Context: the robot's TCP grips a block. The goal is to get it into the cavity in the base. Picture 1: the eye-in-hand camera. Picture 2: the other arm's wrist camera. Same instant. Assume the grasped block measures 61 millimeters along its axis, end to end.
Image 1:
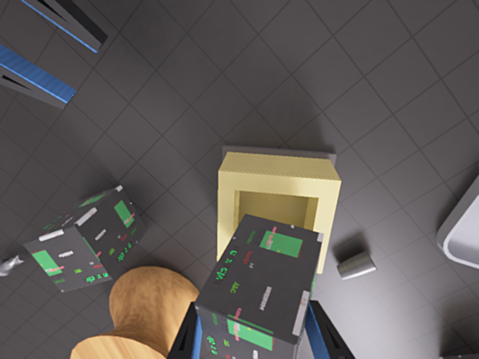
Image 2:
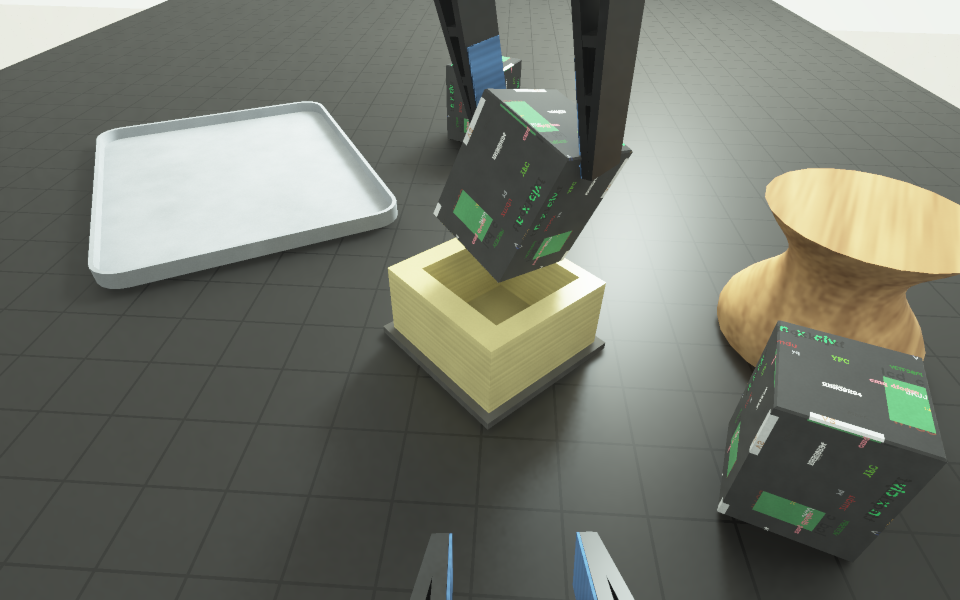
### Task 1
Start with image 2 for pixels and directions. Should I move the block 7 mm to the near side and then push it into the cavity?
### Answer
No. Swing the block's back end 21 deg left and 2 deg to the far side, pivoting on its leading end. Twist it 2 deg clockwise, as seen from its back end. Then make that move, and guide it straight in.
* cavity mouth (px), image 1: (272, 229)
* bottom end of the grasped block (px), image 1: (281, 248)
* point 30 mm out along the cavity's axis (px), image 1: (272, 259)
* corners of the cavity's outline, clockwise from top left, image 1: (234, 190), (319, 197), (307, 264), (232, 256)
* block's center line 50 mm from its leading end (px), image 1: (252, 325)
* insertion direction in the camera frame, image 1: [0.12, -0.41, 0.90]
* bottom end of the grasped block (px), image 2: (499, 238)
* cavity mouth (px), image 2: (500, 273)
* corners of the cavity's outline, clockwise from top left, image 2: (421, 268), (503, 230), (579, 277), (496, 325)
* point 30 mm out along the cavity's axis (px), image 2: (503, 216)
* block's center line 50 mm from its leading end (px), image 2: (549, 144)
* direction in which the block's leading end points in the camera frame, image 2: [-0.37, 0.68, 0.63]
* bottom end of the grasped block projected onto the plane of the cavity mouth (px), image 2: (498, 263)
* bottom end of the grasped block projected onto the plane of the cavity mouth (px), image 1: (281, 235)

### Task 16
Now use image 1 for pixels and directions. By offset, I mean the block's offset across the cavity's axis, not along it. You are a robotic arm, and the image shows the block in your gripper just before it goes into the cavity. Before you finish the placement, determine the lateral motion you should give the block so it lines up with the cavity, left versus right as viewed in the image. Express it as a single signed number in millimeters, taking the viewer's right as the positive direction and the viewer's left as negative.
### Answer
-6 mm

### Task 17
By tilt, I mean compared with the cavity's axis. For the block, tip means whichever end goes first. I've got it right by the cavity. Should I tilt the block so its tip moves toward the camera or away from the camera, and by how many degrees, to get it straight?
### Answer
Tip away from the camera, 12°

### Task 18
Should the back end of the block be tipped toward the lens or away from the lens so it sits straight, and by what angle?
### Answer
Toward the lens, 12°

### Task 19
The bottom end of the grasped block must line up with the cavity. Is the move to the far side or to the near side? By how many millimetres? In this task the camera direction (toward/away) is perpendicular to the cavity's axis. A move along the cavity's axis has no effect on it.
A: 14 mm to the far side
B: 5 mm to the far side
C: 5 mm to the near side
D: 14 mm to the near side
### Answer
C
